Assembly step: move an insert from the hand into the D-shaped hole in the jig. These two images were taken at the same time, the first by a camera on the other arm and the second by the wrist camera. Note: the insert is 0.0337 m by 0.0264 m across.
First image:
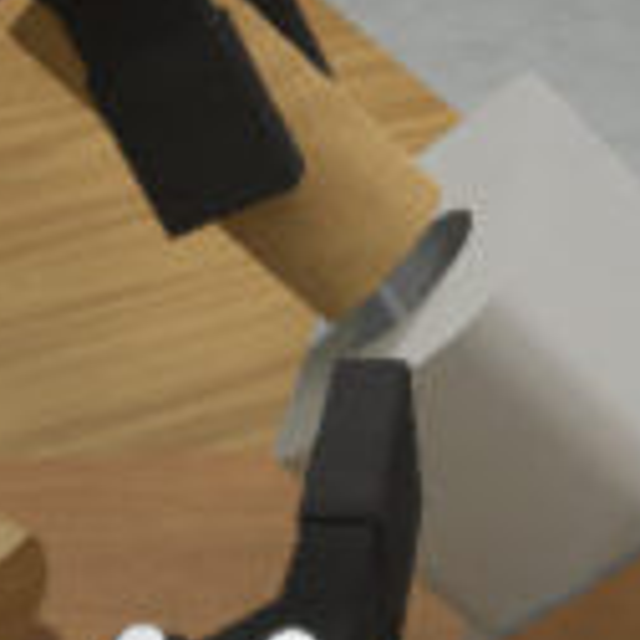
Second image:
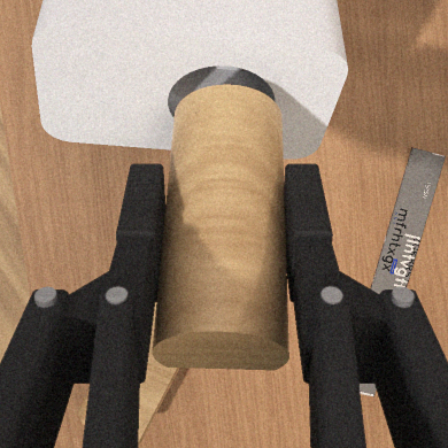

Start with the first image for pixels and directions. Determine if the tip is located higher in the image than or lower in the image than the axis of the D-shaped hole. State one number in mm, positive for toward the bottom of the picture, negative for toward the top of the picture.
0.3
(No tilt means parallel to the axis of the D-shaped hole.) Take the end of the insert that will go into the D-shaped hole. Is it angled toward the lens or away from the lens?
Toward the lens
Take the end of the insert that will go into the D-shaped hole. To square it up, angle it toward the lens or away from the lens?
Away from the lens
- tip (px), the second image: [228, 119]
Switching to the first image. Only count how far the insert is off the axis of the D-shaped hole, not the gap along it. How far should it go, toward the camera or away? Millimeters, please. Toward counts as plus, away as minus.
-2.2 mm
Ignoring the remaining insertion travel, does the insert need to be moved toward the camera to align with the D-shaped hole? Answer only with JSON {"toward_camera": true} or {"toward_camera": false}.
{"toward_camera": false}
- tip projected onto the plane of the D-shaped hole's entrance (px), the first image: [404, 283]
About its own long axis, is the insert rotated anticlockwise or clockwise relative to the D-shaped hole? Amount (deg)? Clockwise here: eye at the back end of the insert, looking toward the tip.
anticlockwise, 7°
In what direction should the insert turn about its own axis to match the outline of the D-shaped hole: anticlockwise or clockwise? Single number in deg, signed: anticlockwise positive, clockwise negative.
-7
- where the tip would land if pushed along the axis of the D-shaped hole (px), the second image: [228, 102]
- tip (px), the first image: [376, 256]
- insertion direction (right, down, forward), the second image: [0.00, -0.76, 0.65]
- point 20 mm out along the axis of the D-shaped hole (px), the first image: [324, 203]
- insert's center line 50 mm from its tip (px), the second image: [223, 267]
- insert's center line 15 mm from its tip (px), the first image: [313, 199]
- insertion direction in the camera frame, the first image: [0.65, 0.66, 0.37]
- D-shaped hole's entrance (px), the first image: [402, 279]
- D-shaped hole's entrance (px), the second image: [221, 103]
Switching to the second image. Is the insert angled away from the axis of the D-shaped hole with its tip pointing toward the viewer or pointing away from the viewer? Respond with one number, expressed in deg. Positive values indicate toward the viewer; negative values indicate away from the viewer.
3
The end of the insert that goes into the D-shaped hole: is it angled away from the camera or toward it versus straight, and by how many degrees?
Toward the camera, 3°
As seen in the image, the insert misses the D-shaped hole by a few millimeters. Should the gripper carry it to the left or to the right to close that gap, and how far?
To the left, 2.1 mm
